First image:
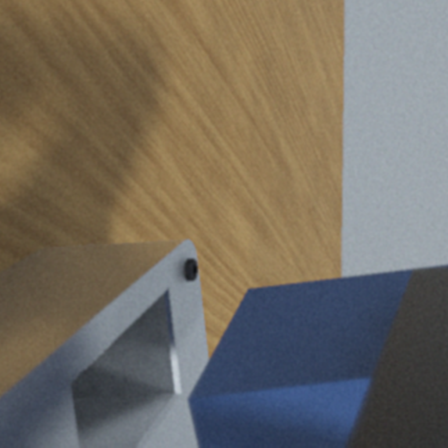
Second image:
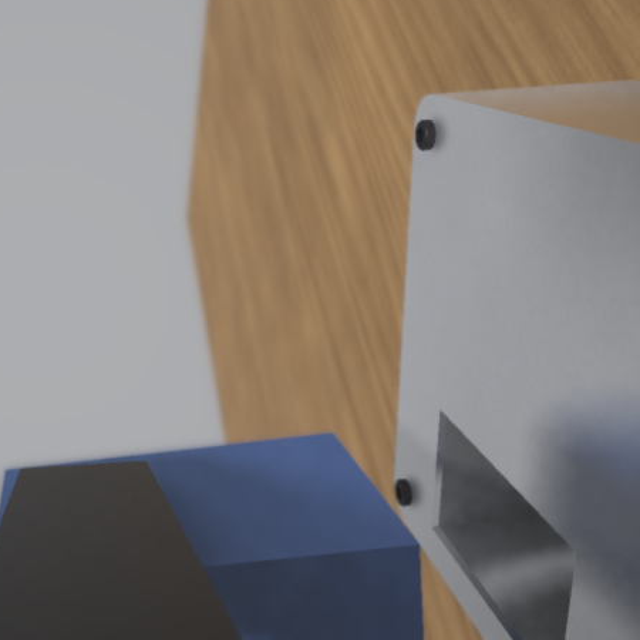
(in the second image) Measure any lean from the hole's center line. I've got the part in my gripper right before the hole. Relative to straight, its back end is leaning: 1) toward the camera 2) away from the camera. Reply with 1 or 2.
2

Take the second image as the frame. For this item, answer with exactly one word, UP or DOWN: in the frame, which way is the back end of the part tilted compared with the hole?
DOWN

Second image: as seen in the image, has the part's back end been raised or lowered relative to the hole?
it's been lowered.
